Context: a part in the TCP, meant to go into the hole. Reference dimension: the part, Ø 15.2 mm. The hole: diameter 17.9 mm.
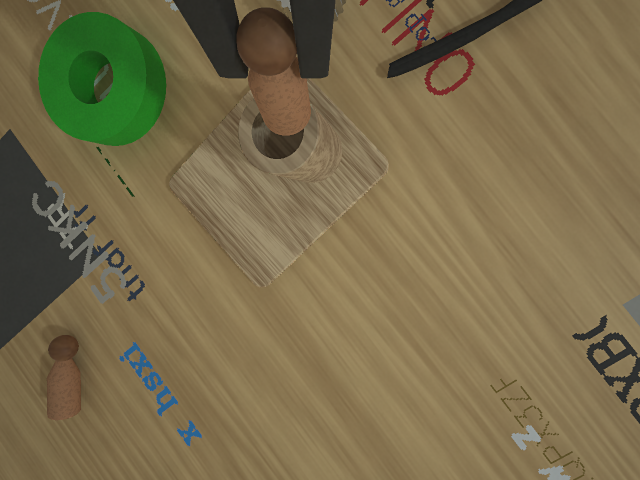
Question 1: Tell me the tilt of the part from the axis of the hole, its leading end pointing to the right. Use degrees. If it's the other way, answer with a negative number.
-10

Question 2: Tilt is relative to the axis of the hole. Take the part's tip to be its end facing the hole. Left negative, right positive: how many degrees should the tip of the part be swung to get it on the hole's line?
10°

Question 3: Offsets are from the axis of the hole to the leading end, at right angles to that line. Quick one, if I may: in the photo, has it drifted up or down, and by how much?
Up, 5 mm

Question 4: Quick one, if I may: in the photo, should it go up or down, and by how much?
Down, 5 mm

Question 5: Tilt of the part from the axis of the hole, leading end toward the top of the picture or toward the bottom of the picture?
down

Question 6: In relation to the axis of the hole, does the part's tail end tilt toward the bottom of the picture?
no
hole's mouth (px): [277, 131]
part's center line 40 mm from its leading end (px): [264, 31]
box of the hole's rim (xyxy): [251, 103, 303, 158]
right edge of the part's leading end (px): [309, 113]
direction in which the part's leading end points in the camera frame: [0.04, 0.12, 0.99]
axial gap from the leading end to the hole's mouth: 5 mm
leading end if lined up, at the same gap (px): [272, 128]
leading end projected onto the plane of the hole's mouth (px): [290, 116]
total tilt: 15°
